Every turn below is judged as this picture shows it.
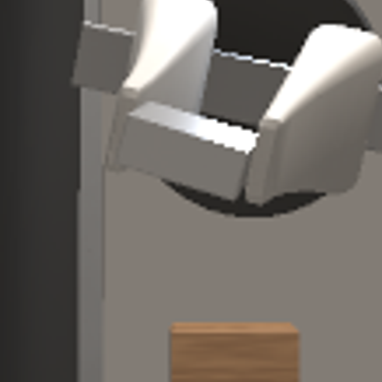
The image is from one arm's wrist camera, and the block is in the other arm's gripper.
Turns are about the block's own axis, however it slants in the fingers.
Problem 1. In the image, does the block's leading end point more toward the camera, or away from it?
toward

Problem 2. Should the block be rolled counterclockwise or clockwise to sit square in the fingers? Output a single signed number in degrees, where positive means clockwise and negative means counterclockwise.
-5
